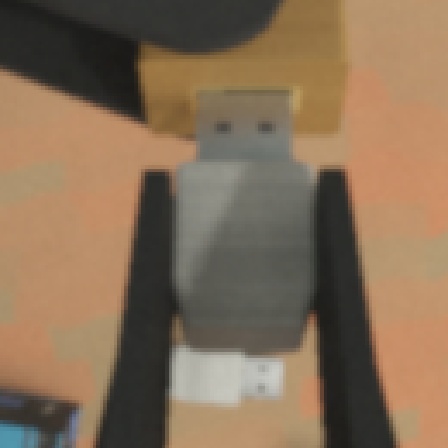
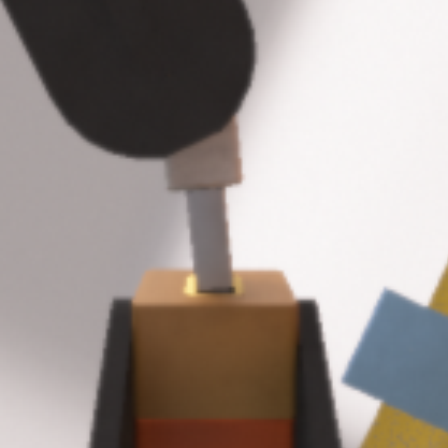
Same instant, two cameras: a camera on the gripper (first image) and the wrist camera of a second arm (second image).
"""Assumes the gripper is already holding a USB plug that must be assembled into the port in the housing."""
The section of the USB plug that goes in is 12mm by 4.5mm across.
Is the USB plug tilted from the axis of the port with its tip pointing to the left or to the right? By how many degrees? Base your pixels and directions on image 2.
6 degrees right
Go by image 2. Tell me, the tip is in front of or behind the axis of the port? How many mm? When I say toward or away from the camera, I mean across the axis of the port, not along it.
0.0 mm
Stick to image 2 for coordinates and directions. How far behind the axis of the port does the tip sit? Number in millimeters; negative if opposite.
0.0
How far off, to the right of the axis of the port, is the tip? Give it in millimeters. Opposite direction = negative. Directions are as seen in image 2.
0.1
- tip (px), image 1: (244, 102)
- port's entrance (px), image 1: (244, 100)
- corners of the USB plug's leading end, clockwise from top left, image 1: (197, 91), (292, 91), (290, 113), (198, 113)
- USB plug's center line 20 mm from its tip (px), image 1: (244, 236)
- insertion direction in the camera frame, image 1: [0.00, -0.89, 0.46]
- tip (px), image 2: (215, 282)
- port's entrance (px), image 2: (214, 285)
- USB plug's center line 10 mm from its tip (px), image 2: (206, 200)
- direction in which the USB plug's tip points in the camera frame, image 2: [0.10, 0.98, 0.20]
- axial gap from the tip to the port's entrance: 0.3 mm
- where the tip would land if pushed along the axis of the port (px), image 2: (215, 285)
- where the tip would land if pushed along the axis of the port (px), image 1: (244, 100)
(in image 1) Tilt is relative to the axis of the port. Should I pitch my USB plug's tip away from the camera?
No.
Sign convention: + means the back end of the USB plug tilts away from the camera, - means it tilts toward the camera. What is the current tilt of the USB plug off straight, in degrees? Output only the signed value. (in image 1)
-6
